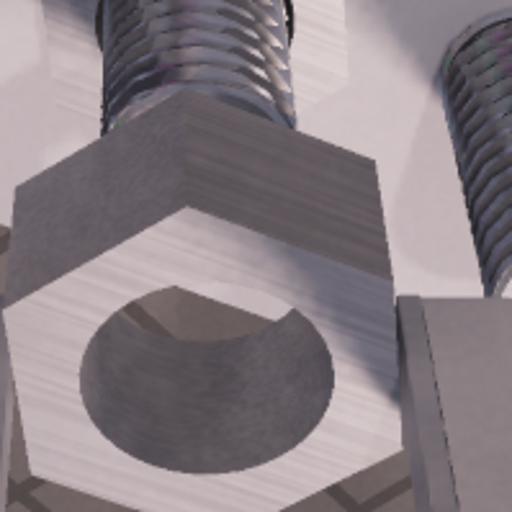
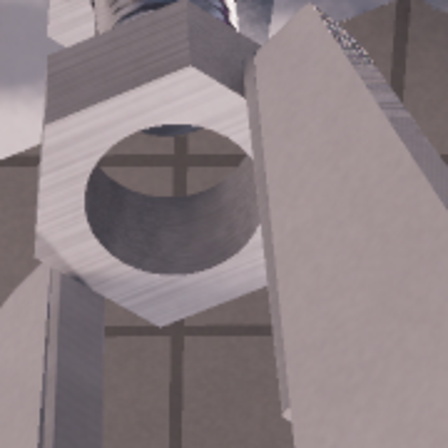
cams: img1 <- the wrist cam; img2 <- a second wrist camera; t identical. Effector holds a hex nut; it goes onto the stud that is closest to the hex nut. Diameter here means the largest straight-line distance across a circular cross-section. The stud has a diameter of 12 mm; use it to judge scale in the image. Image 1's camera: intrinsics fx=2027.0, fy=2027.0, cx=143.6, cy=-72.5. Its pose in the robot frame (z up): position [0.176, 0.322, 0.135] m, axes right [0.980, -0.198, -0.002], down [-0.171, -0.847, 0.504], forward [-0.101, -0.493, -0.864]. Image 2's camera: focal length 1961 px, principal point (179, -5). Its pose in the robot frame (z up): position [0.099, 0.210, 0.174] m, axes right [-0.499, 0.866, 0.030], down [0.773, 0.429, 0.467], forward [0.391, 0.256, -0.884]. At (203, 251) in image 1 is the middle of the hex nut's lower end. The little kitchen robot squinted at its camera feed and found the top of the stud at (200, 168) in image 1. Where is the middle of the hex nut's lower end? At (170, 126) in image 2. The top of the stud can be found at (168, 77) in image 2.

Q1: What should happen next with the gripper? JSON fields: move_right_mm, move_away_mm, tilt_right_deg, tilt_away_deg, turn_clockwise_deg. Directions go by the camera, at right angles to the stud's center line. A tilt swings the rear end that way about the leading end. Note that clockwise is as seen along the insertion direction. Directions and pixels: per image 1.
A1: {"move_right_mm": 0.0, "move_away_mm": 0.0, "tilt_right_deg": 0, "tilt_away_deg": 0, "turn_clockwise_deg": 0}
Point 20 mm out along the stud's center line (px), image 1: (209, 414)
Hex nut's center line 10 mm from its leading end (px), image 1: (206, 378)
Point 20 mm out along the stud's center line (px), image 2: (175, 221)
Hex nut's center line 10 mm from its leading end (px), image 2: (174, 199)
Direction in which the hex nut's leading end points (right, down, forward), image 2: [-0.04, -0.46, 0.89]
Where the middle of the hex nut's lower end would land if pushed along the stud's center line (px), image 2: (167, 76)
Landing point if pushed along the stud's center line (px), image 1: (200, 169)
